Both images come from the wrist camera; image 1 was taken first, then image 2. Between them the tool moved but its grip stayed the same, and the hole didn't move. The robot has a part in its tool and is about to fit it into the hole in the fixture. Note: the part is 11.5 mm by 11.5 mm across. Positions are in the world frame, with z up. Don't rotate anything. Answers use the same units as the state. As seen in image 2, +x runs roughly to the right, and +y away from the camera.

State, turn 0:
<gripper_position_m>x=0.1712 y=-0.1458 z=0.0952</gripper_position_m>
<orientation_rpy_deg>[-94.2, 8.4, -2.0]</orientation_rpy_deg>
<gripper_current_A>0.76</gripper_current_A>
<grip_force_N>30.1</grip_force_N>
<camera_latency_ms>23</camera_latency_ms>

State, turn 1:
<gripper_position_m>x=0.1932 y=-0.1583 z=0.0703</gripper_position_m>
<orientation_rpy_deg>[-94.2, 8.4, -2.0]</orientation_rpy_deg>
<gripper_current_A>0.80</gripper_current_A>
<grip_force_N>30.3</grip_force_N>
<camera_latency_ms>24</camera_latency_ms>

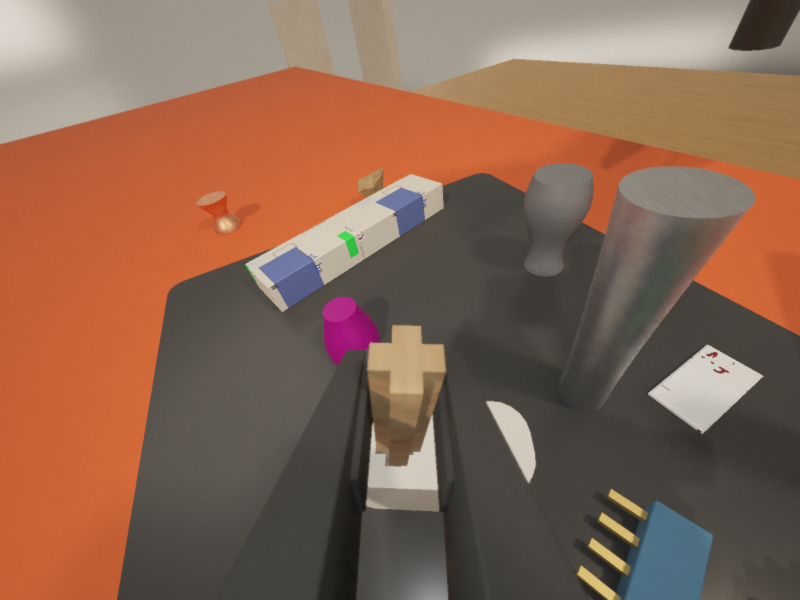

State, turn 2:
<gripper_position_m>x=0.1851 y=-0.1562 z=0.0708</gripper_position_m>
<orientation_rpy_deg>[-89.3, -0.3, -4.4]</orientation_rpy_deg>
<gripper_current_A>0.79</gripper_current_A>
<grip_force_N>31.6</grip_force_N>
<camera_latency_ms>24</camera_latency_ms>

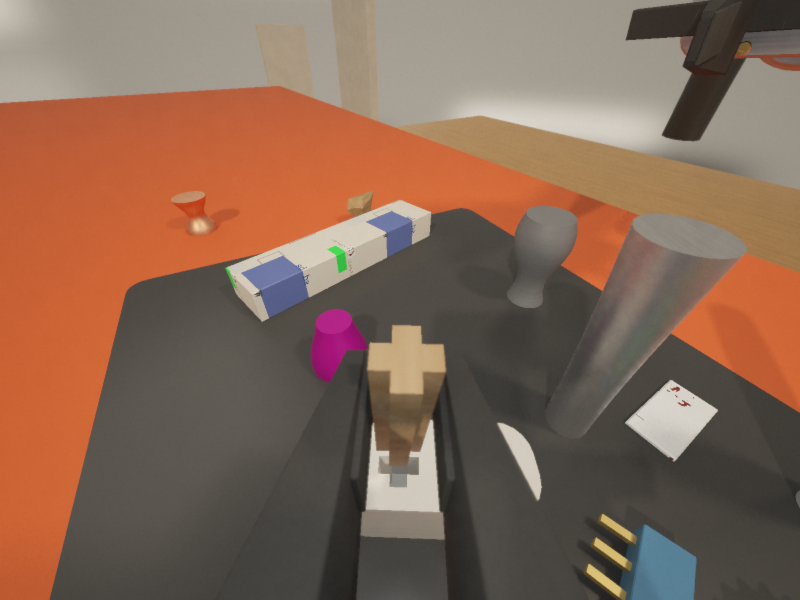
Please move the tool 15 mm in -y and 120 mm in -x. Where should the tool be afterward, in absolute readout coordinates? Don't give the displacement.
x=0.0651 y=-0.1712 z=0.0708

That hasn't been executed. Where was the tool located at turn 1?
x=0.1932 y=-0.1583 z=0.0703

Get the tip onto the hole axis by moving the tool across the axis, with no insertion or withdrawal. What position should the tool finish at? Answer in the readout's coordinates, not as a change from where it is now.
x=0.1851 y=-0.1563 z=0.0708
